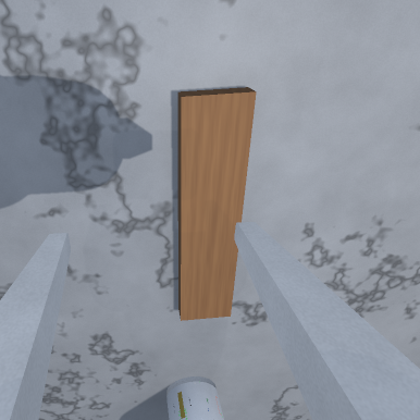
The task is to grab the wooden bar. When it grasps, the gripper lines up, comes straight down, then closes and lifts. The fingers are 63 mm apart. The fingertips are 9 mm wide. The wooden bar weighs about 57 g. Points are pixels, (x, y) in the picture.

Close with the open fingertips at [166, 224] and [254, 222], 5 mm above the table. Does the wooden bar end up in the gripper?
Yes.
